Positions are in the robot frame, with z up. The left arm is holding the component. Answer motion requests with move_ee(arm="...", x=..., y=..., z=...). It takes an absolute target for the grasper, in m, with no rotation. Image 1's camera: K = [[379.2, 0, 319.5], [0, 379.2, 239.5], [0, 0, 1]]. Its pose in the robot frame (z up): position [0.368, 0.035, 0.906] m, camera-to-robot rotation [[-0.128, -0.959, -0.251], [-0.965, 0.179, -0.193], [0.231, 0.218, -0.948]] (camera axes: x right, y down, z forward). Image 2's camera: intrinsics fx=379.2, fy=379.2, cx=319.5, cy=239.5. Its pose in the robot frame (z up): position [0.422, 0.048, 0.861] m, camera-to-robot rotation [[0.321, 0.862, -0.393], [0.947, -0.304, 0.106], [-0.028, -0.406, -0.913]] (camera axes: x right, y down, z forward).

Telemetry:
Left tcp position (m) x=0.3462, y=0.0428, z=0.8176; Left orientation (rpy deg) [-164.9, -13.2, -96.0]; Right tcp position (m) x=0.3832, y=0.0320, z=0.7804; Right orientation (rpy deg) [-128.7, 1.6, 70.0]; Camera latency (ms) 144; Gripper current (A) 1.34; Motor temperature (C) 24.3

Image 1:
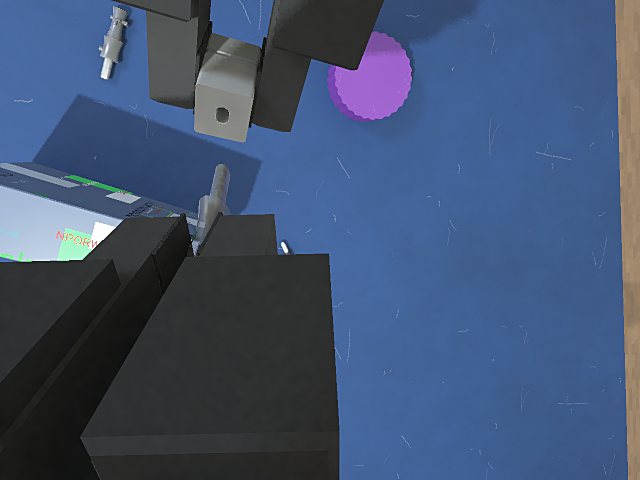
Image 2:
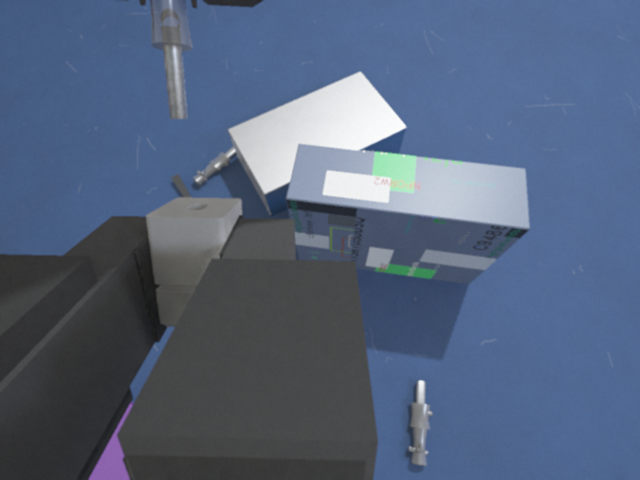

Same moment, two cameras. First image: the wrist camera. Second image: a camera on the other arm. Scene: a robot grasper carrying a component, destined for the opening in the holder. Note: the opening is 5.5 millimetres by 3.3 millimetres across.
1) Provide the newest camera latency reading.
144 ms

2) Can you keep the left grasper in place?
move_ee(arm="left", x=0.3462, y=0.0428, z=0.8176)

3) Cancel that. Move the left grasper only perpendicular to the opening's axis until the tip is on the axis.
move_ee(arm="left", x=0.3487, y=0.0451, z=0.8192)
